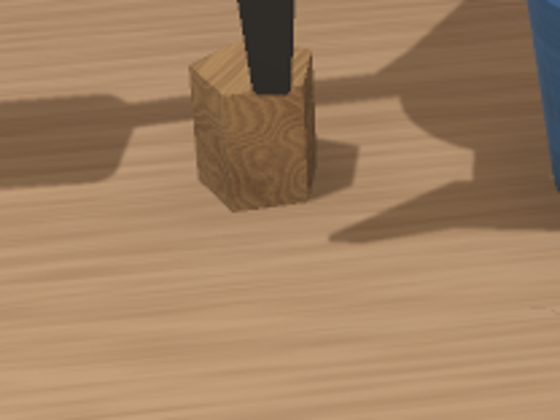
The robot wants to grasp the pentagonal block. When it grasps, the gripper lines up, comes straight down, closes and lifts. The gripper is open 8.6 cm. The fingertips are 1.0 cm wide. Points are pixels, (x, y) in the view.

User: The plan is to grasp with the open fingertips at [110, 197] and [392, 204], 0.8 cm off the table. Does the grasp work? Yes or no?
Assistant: No
